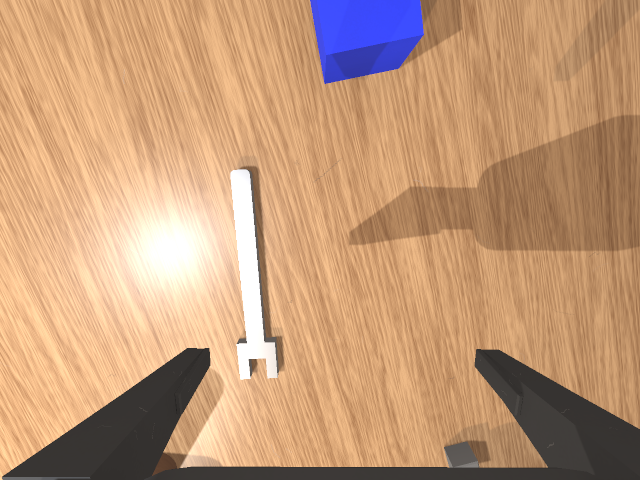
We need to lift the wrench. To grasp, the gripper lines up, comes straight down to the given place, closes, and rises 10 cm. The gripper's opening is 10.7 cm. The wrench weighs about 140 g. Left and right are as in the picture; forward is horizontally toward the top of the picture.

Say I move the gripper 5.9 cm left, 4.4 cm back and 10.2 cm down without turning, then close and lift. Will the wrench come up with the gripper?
Yes

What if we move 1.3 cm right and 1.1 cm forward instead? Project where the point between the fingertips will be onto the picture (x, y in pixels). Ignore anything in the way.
(375, 330)

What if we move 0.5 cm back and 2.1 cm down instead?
(339, 339)

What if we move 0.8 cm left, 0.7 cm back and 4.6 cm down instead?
(322, 319)
